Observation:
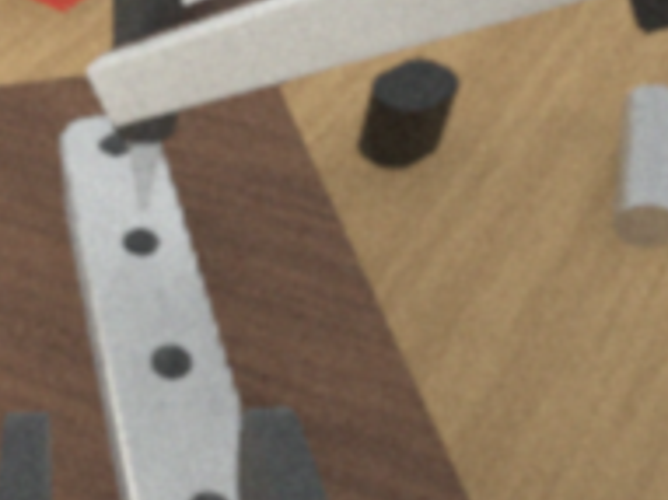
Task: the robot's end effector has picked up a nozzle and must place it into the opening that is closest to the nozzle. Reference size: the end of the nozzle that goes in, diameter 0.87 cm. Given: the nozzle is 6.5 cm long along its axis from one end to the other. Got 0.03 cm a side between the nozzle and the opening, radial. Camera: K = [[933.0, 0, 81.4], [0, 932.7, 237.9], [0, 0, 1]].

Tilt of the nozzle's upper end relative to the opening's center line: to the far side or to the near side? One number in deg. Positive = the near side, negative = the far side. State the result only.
-7

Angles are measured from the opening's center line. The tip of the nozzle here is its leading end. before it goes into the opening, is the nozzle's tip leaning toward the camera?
yes

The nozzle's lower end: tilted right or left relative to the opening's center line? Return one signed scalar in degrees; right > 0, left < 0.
0
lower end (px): (142, 211)
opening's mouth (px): (140, 241)
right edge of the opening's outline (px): (160, 242)
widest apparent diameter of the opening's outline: 39 px
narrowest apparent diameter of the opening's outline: 29 px
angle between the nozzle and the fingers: 58°
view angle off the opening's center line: 42°
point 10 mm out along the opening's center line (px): (141, 212)
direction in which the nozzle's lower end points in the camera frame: [0.02, 0.76, 0.65]
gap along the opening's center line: 10 mm
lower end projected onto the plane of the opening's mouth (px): (141, 242)
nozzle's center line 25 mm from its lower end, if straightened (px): (144, 128)
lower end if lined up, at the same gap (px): (141, 211)
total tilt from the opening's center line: 7°
